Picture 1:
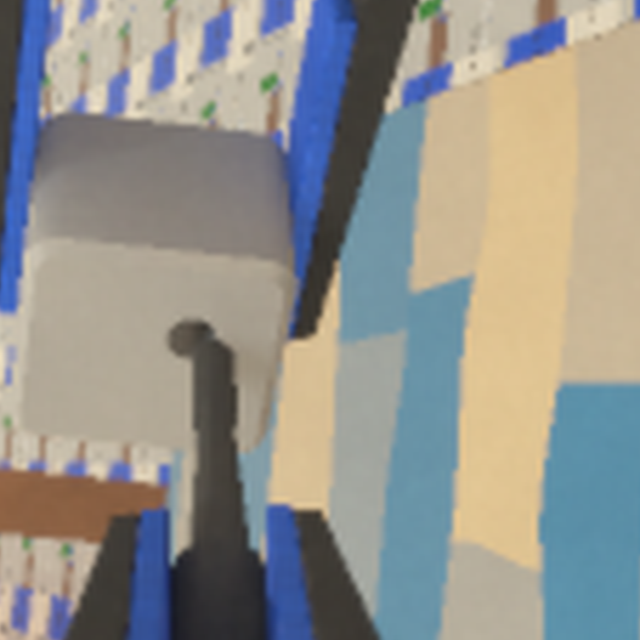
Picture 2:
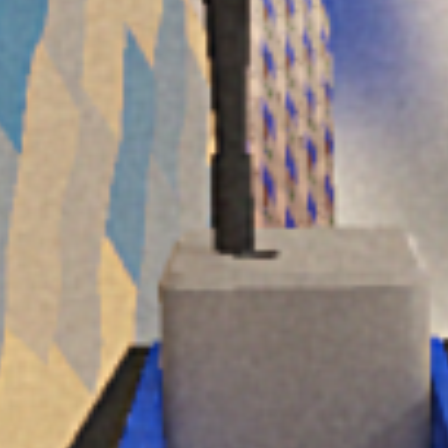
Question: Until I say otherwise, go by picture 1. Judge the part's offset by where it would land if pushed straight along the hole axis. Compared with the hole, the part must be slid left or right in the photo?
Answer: Left
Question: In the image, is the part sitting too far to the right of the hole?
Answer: Yes
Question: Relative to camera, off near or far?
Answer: Far
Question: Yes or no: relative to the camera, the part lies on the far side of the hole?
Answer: Yes
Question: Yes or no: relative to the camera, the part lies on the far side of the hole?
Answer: Yes
